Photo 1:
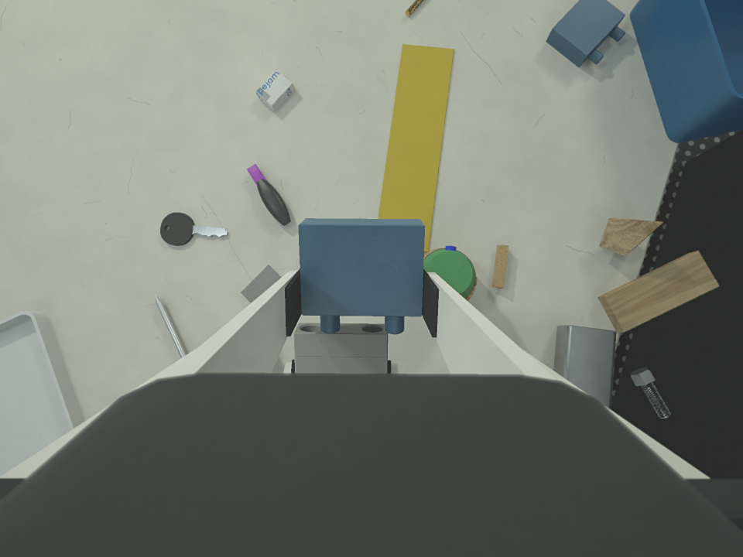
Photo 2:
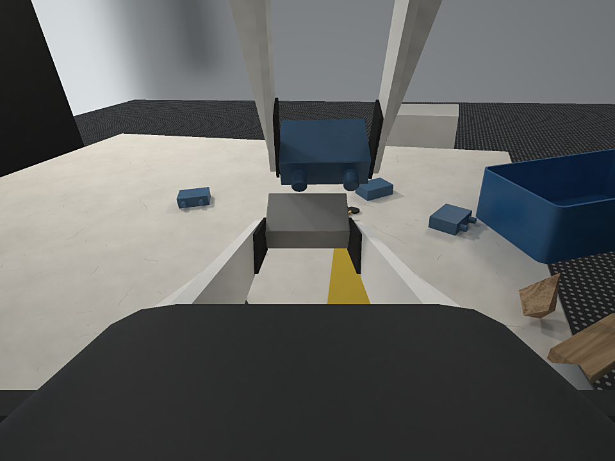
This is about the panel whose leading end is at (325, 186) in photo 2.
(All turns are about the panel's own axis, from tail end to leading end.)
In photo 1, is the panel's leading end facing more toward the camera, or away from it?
away
